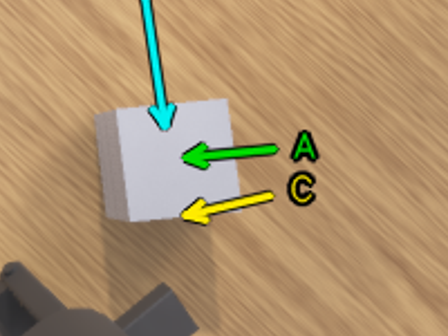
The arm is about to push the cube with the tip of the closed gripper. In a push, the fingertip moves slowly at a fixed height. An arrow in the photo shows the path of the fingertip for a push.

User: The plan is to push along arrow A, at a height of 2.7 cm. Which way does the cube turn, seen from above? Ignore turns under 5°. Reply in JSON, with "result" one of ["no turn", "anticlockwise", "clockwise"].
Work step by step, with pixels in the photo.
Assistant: The push goes from [274, 149] to [186, 157].
In the photo, it goes mostly left.
The center of mass is at [164, 160]. Projected to the push's height, it's at [170, 160].
The push's line passes through the center of mass.
Pushing left, through the center of mass, slides it with almost no turn.
Answer: {"result": "no turn"}
